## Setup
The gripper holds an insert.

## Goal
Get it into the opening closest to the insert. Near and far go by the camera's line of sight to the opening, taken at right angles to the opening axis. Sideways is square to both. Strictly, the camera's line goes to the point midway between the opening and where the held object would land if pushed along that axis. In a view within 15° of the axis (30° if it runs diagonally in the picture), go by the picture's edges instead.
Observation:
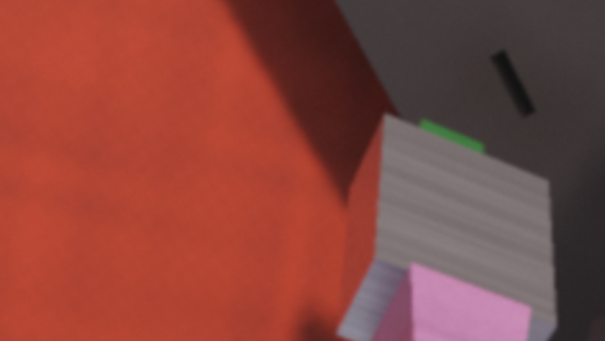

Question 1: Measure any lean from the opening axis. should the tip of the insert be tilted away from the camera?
yes

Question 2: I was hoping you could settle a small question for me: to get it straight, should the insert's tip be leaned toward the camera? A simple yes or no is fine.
No

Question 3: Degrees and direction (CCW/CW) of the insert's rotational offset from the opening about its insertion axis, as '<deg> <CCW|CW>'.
34 CCW

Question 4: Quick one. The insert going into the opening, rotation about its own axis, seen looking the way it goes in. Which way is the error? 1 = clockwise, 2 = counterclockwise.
2

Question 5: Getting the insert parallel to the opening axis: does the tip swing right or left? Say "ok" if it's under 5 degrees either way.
right

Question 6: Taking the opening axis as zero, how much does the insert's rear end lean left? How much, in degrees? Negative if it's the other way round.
-16

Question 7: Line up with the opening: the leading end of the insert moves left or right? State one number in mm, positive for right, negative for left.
2.4

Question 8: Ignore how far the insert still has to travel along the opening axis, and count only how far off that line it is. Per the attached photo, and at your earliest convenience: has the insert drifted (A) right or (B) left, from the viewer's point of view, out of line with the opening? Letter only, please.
B

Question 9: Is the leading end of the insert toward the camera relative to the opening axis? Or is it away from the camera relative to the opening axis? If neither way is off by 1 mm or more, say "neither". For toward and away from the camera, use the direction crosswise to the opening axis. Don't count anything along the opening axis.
away

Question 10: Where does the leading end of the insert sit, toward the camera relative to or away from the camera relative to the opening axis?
away

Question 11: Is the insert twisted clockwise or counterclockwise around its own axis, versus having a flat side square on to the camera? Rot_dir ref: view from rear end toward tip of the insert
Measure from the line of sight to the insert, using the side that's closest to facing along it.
clockwise

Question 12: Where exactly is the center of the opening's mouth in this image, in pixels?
[513, 84]

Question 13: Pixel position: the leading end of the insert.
[449, 137]

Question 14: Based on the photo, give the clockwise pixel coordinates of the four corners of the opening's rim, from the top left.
[489, 57], [504, 49], [536, 111], [521, 119]

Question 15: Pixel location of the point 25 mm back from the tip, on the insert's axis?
[446, 321]

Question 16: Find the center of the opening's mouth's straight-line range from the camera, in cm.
14.4 cm

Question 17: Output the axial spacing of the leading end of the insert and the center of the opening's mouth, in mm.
10.3 mm

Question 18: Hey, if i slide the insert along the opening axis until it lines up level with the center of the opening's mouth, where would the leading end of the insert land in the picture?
[469, 106]

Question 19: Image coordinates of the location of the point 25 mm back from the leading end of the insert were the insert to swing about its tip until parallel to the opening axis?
[389, 232]
